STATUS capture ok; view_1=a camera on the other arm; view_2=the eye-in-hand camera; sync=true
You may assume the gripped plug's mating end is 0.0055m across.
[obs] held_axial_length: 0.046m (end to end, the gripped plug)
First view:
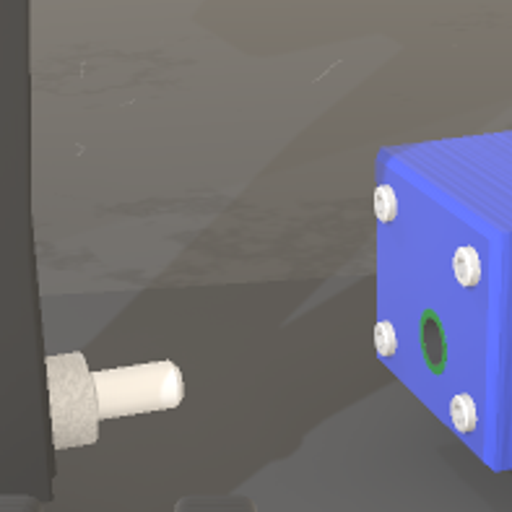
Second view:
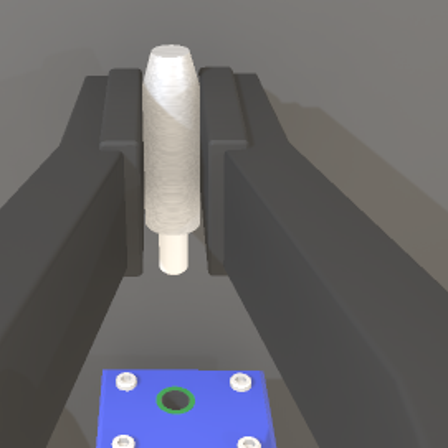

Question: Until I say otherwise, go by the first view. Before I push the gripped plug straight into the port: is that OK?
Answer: Yes. It's lined up and straight, so slide it straight in.

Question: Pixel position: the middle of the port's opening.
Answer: (433, 341)

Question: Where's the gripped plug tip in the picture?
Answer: (178, 382)

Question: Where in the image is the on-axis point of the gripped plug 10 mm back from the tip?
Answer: (94, 396)

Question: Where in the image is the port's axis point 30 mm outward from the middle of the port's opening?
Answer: (196, 380)

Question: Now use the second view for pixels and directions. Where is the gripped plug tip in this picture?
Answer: (173, 269)

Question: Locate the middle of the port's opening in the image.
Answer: (175, 400)

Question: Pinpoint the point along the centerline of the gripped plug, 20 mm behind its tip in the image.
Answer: (172, 179)

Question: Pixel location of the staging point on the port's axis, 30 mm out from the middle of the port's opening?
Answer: (173, 278)

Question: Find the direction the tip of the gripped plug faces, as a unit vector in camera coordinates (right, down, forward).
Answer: [0.04, 0.94, 0.34]

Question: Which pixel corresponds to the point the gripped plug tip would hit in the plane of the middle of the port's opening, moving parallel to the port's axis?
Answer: (175, 400)

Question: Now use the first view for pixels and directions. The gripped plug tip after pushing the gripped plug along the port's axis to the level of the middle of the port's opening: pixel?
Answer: (433, 340)
